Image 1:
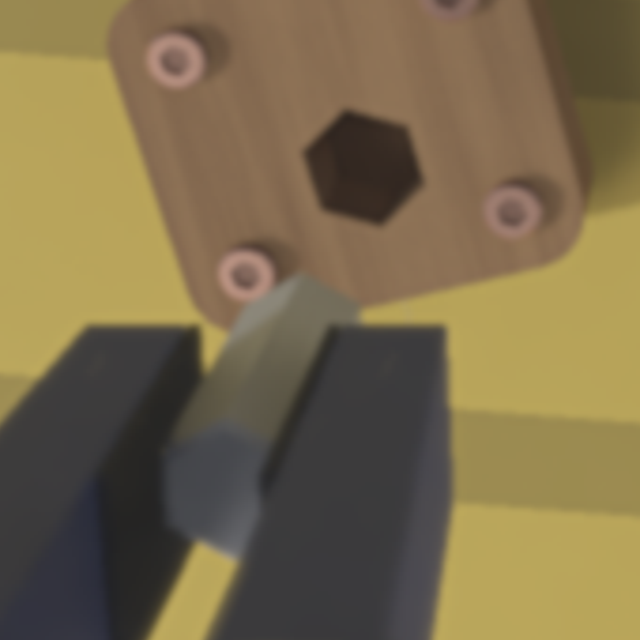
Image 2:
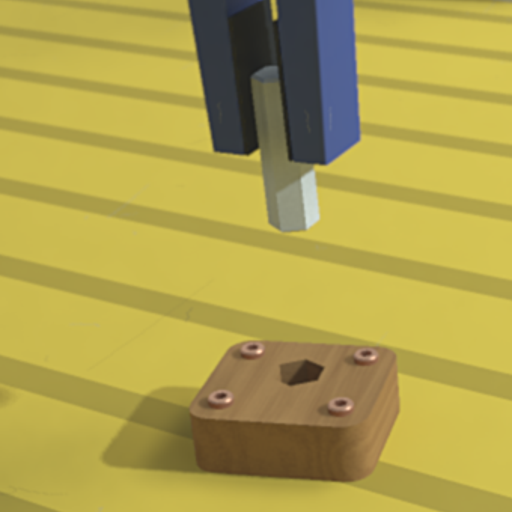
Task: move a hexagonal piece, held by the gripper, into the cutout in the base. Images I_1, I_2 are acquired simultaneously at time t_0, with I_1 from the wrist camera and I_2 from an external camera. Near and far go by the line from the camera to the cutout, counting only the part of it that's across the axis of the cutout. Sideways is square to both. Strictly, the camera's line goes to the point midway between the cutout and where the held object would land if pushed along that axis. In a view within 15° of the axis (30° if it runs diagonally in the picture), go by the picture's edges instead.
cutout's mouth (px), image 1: [363, 168]
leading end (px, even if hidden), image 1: [307, 332]
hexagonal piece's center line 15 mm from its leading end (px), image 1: [269, 409]
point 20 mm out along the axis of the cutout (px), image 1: [323, 246]
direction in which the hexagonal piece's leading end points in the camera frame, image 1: [0.00, -0.31, 0.95]
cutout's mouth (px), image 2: [298, 372]
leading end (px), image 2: [294, 224]
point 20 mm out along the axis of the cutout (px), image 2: [288, 274]
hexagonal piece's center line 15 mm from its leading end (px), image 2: [285, 146]
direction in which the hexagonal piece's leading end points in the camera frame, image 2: [0.07, 0.92, 0.38]
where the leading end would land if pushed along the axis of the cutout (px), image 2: [307, 363]
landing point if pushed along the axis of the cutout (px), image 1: [366, 210]
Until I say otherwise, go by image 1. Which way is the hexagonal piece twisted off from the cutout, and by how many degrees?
Clockwise, 14°
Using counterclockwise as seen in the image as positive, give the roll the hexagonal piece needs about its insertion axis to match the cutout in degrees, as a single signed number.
14
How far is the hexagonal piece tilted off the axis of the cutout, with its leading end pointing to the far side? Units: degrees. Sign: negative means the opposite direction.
1
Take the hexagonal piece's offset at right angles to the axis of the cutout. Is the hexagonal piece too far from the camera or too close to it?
Too far from the camera, by 3.1 mm.
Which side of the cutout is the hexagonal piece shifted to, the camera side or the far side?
The far side, 3.1 mm.
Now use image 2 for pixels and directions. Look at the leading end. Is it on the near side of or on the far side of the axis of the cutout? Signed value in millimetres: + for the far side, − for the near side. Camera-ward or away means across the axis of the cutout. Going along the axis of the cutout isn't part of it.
3.0
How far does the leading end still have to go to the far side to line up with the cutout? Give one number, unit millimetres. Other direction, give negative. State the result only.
-3.0
